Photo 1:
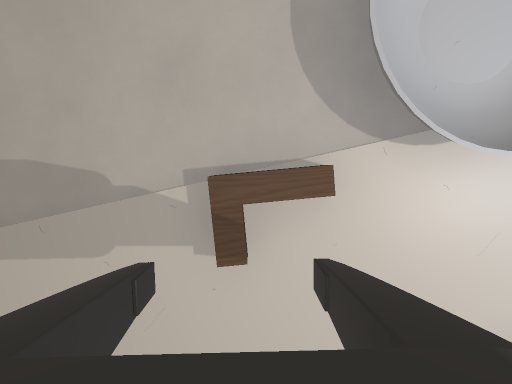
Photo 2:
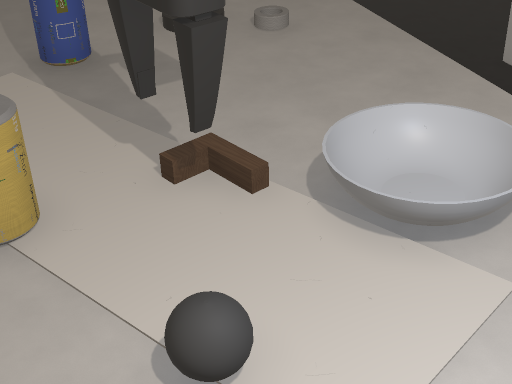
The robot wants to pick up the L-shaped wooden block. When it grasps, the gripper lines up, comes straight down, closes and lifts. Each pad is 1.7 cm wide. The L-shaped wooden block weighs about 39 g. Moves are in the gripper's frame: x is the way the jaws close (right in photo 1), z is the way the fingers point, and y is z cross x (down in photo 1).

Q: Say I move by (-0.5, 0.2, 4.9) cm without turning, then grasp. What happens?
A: It's held firmly, and lifts cleanly.

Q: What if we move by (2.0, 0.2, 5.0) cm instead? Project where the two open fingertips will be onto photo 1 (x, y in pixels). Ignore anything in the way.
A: (207, 253) and (328, 251)

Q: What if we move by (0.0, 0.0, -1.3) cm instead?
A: (146, 286) and (318, 283)

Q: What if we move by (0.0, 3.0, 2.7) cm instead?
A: (170, 308) and (304, 305)

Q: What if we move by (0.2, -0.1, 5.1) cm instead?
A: (180, 248) and (301, 246)

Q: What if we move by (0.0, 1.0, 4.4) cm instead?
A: (175, 268) and (300, 266)

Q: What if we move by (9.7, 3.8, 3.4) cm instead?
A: (322, 310) and (449, 307)
